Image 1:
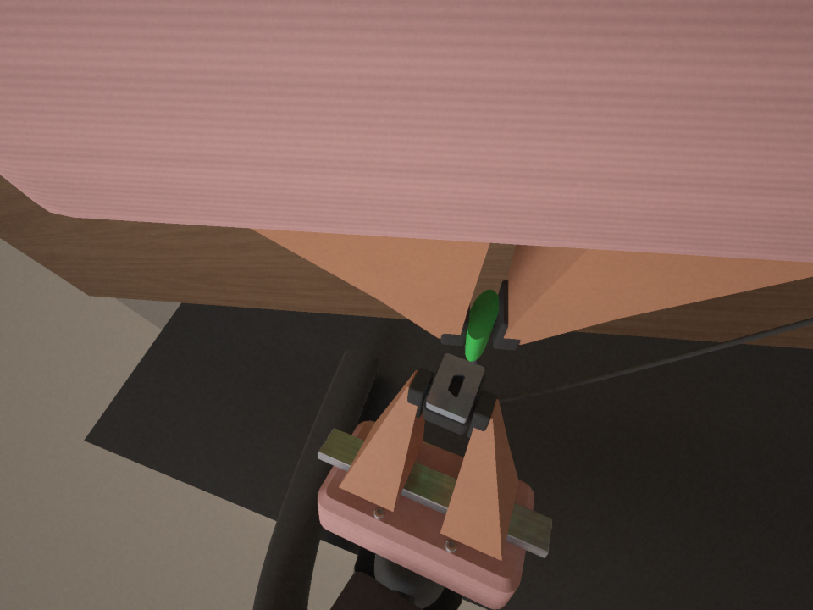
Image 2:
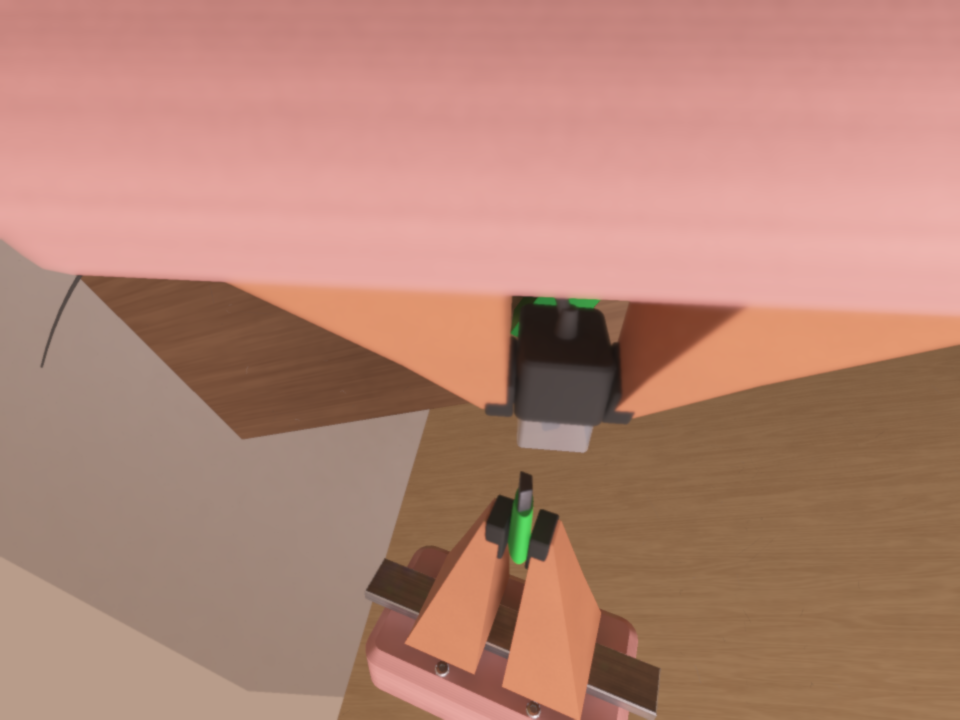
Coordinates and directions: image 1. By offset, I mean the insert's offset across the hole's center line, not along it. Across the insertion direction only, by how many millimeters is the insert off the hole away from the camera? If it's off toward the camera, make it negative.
+3.3 mm
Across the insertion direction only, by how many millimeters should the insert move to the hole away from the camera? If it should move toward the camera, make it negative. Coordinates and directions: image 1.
-3.3 mm
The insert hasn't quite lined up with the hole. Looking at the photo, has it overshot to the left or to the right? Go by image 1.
It has overshot to the right.
